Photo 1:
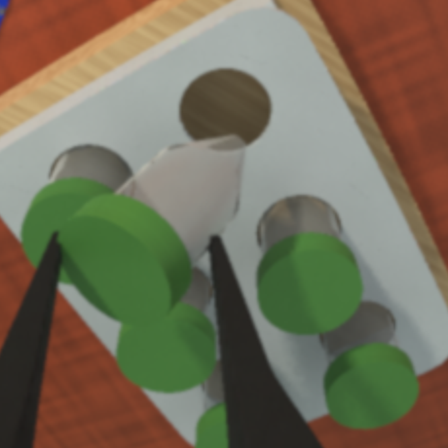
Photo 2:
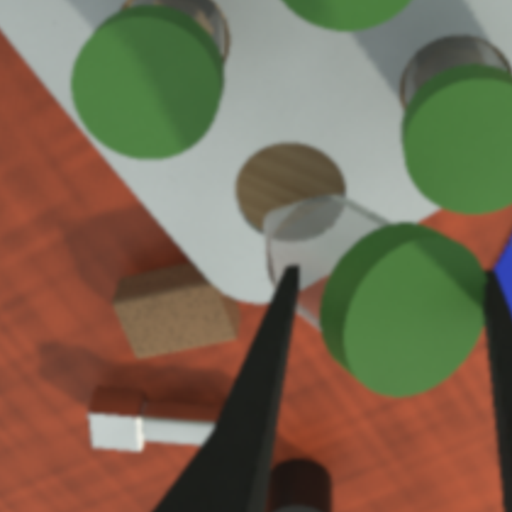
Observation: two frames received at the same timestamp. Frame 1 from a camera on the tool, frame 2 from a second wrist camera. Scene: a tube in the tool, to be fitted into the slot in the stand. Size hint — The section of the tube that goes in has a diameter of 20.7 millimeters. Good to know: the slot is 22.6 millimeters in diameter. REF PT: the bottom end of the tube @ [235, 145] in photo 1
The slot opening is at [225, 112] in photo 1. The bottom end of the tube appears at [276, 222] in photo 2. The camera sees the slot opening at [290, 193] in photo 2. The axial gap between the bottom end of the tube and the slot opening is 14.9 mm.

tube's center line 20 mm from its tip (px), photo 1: [191, 191]
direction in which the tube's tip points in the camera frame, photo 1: [0.55, -0.49, 0.68]
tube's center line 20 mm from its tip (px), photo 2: [326, 256]
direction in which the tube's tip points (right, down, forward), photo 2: [-0.53, -0.25, 0.81]
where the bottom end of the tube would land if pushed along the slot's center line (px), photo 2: [279, 186]
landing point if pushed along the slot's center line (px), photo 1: [233, 119]
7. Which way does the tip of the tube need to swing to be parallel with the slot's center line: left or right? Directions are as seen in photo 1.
left
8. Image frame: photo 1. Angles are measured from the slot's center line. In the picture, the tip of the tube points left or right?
right
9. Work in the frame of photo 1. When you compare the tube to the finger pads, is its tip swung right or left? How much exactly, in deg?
32 degrees right
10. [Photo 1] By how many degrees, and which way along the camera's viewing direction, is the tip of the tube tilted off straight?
5° toward the camera
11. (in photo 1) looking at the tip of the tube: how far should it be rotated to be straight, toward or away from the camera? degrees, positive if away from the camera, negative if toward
+5°
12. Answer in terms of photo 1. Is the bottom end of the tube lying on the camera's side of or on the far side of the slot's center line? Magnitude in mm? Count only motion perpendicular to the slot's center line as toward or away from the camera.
1.9 mm to the far side
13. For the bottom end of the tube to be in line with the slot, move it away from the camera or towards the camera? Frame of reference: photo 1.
towards
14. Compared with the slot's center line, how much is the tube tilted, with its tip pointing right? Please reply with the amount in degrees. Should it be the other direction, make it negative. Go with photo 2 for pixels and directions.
-27
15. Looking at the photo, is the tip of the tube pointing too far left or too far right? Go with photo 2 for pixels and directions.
It's pointing too far left.
